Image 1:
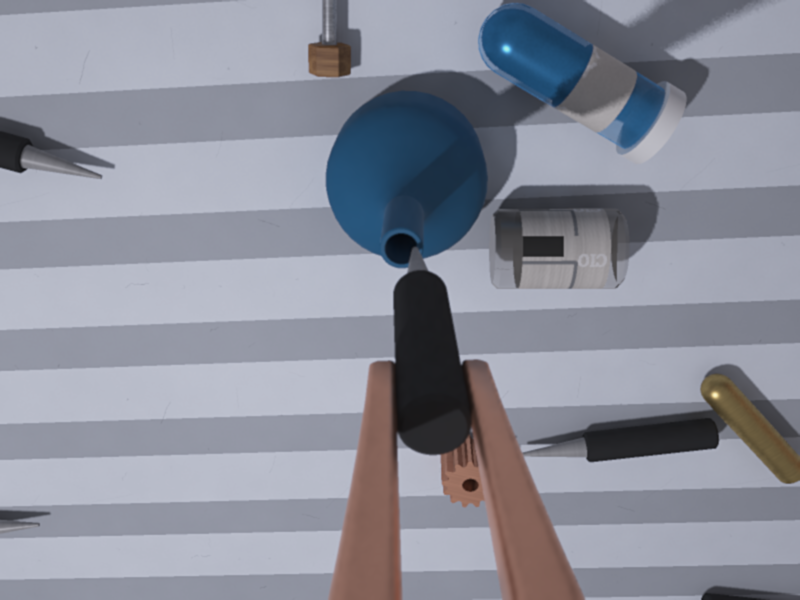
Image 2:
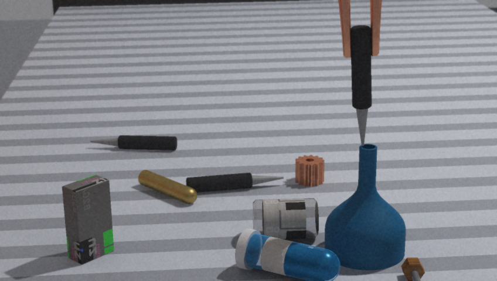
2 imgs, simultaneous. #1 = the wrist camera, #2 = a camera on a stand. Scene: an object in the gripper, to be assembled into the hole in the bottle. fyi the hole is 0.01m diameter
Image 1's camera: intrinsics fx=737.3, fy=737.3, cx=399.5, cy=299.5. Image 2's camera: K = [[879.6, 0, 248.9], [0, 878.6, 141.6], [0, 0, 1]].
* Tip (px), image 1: (415, 250)
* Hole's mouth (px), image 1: (401, 248)
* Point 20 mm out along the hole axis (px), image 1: (399, 276)
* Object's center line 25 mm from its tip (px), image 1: (419, 286)
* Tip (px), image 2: (362, 145)
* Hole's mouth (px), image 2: (368, 146)
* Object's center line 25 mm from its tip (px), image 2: (362, 112)
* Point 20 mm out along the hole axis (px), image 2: (369, 120)
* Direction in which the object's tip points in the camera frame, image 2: [0.06, 0.94, 0.34]
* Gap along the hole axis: 1 mm
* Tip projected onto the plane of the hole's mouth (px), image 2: (362, 146)
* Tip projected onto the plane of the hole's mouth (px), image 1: (415, 248)
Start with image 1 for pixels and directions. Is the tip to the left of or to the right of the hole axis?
Right
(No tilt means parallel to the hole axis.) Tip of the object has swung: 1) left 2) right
1
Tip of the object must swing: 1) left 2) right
2
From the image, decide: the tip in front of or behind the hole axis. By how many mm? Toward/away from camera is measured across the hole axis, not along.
0 mm
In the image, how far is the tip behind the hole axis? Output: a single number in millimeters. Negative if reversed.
0
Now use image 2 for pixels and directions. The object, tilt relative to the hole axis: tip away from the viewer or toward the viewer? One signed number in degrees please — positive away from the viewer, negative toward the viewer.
0
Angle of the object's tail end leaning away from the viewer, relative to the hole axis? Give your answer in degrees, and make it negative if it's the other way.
0
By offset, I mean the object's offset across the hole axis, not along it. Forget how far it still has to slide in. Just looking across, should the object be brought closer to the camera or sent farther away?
farther away
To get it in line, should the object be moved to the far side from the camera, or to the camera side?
To the far side from the camera, 1 mm.
